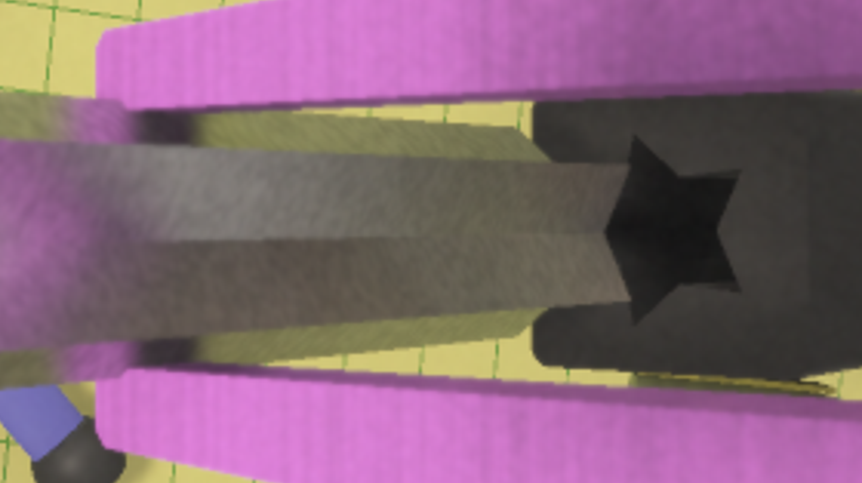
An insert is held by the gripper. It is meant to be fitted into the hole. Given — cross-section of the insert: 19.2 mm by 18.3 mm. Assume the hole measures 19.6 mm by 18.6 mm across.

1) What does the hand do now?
It's lined up and straight, so guide it straight in.

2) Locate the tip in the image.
(547, 232)

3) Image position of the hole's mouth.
(662, 230)

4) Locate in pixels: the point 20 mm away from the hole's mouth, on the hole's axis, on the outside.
(566, 232)

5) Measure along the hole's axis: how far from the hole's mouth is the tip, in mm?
23.6 mm

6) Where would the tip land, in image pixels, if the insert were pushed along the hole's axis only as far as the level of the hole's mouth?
(662, 230)
